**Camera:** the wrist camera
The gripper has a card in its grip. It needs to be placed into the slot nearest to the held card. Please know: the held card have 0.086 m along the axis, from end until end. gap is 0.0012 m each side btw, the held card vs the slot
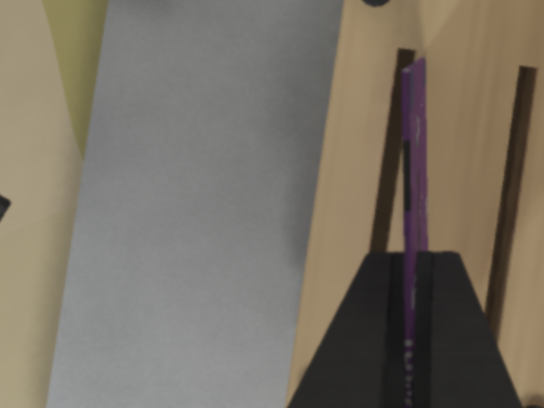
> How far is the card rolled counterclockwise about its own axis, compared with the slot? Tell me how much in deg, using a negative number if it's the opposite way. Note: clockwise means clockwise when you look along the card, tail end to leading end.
9

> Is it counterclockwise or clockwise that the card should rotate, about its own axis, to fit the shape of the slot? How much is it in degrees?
9 deg clockwise

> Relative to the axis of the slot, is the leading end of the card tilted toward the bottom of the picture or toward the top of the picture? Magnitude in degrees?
1 deg down

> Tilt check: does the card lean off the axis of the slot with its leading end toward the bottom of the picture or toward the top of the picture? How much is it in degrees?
1 deg down

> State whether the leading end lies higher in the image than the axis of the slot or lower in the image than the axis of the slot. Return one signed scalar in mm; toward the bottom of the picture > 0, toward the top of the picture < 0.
1

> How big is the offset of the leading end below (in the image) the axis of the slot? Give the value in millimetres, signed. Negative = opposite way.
1

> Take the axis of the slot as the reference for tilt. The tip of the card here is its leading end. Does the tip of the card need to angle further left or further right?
Further left

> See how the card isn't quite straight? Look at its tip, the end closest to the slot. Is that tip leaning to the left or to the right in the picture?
Right
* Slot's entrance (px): (385, 201)
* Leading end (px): (425, 204)
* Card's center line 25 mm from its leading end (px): (421, 226)
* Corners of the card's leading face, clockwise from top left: (420, 64), (425, 64), (429, 346), (424, 346)
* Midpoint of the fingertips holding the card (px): (413, 262)
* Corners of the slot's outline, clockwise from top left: (398, 47), (416, 50), (372, 356), (354, 353)
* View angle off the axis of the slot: 8 deg
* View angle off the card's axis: 8 deg

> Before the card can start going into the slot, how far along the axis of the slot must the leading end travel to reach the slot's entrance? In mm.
Hard to tell from nearly end-on: about 0 to 8 mm. A side view would help.
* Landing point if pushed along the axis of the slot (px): (425, 204)
